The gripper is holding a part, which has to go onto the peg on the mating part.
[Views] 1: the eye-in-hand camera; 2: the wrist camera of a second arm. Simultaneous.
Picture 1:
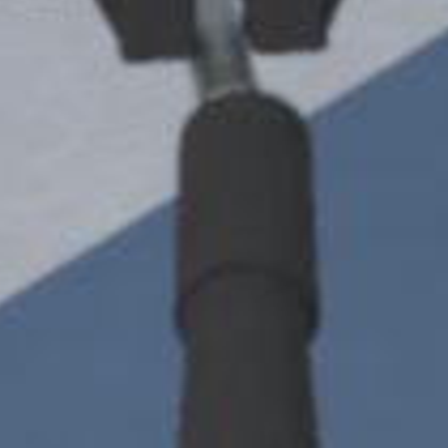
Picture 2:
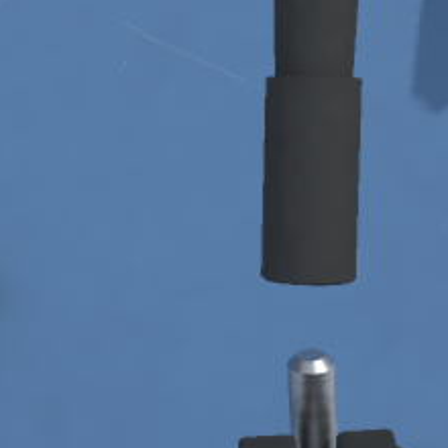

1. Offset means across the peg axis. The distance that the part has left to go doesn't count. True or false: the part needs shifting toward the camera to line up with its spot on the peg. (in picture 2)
False
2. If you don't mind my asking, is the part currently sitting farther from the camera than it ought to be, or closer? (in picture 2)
closer
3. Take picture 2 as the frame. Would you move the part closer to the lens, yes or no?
No
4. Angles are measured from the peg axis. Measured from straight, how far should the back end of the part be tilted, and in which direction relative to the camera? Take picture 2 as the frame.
14°, toward the camera
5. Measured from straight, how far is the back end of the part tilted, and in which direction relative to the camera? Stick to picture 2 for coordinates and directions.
14°, away from the camera
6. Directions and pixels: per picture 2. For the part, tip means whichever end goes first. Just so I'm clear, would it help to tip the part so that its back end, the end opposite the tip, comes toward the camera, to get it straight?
Yes
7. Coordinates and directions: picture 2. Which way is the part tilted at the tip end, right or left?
Left
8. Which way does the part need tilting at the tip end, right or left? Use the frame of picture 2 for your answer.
Right
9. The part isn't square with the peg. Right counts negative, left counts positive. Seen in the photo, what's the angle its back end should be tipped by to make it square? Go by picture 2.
4°
